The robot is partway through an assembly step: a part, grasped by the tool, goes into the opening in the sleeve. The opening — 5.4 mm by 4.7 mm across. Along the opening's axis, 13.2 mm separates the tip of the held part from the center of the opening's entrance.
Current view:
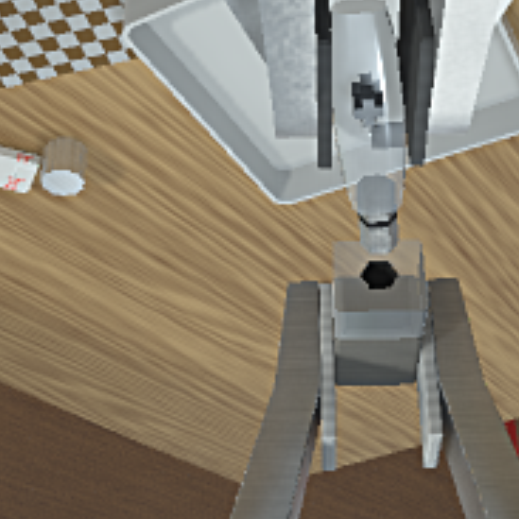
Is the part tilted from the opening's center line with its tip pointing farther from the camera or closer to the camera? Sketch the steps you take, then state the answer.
If it were straight, the part would be seen about 37° from end-on
It's seen about 53° from end-on
Its rear end leans 53 - 37 = 16° farther from the camera, so its tip points closer to the camera
Answer: closer
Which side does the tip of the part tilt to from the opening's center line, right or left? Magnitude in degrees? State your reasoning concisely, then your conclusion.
Tip at [380, 244]
30 mm back along its center line: [361, 40]
If it were straight, that would be at [389, 81]
The difference has a component of 30.8 px left
At about 8.79 px/mm, that's 30.8 / 8.79 = 3.5 mm
Its rear end leans asin(3.5 / 30) = 7° that way, so its tip points right
Answer: 7° right
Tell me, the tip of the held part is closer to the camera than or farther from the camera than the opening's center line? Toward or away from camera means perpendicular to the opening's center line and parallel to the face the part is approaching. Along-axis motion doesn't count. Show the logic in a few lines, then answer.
Tip at [380, 244], opening at [379, 274]
Gap along the axis ≈ 13.2 mm
Pushed straight in, it lands at [376, 298]
Its miss has a component of 24.5 px closer to the camera
Scale that way ≈ 5.67 px/mm
Offset = 24.5 / 5.67 = 4.3 mm
Answer: closer
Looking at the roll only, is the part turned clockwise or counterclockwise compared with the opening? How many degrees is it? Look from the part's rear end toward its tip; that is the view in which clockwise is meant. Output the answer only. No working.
0°
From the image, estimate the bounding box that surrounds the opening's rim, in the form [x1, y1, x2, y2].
[362, 261, 396, 288]
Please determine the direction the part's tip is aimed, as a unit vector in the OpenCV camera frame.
[0.14, 0.78, 0.61]
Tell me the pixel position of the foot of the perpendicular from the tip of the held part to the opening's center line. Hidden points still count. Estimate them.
[383, 218]
